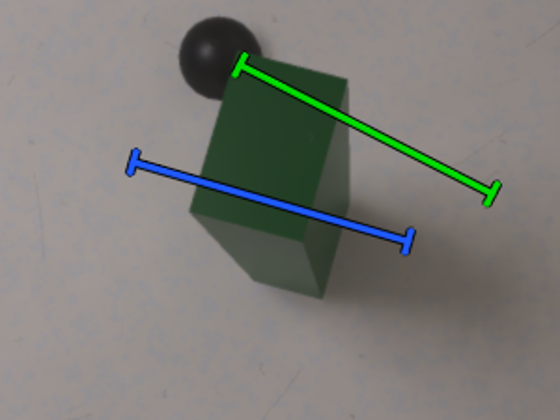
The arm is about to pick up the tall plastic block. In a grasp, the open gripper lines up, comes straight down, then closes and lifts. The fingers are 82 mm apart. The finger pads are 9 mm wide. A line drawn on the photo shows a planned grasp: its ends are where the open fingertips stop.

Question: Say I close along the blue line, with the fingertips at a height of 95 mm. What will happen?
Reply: It's held firmly, and lifts cleanly.
